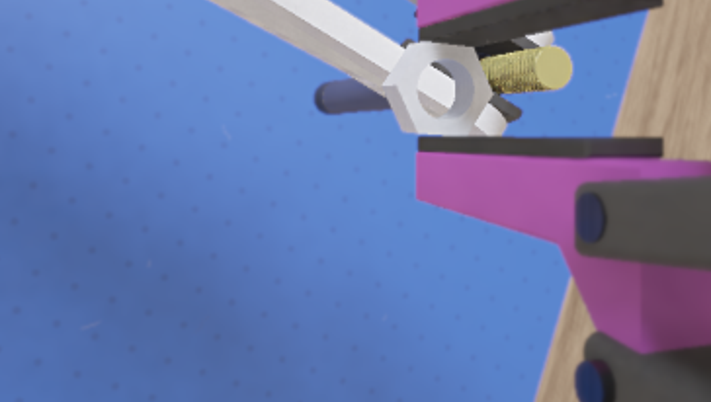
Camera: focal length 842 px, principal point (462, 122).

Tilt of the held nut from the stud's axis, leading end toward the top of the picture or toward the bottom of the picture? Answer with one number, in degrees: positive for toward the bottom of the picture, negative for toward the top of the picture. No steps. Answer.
-2
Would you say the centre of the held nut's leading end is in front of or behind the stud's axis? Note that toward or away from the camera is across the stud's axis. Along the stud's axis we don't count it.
In front
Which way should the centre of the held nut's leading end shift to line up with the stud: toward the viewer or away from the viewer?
Away
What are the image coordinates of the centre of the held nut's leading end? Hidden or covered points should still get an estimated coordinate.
(428, 90)
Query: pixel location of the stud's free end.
(554, 67)
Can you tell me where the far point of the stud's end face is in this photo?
(572, 65)
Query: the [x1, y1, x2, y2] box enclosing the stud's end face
[535, 45, 573, 89]
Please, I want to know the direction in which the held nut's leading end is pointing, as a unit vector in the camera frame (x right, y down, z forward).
[-0.40, -0.03, 0.91]
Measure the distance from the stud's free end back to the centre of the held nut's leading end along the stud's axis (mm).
10
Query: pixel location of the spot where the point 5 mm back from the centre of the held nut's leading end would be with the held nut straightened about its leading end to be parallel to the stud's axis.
(442, 88)
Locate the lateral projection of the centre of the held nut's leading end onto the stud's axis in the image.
(587, 63)
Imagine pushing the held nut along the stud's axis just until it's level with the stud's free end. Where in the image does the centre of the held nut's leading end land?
(403, 93)
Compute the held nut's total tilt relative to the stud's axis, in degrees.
3
